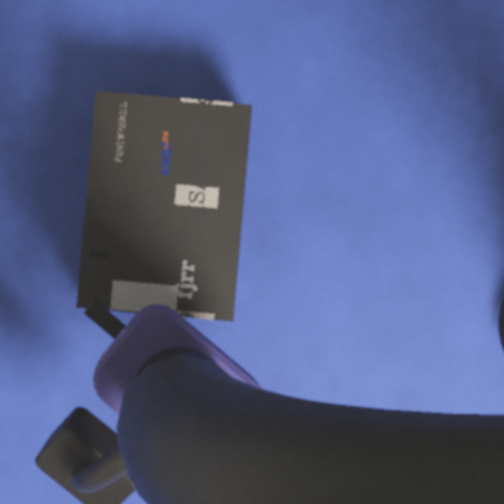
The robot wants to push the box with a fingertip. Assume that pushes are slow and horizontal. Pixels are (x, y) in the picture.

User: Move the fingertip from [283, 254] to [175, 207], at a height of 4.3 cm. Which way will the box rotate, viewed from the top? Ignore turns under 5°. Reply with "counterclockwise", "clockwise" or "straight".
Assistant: straight
